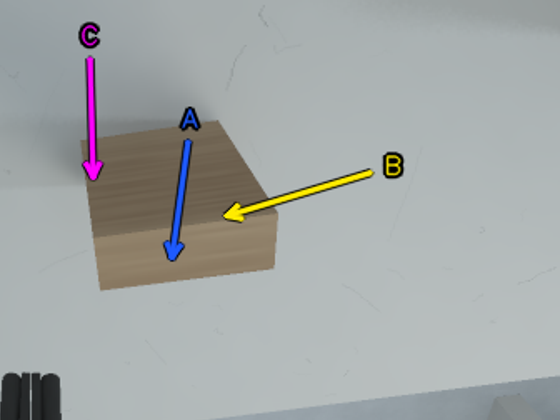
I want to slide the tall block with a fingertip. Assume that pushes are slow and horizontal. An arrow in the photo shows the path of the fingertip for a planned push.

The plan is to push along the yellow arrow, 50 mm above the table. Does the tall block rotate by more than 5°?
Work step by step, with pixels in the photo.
The push goes from [370, 172] to [226, 215].
In the photo, it goes mostly left.
The center of mass is at [165, 196]. Projected to the push's height, it's at [169, 209].
The push's line passes below the center of mass.
Pushing left, below the center of mass, turns it clockwise.
Answer: Yes
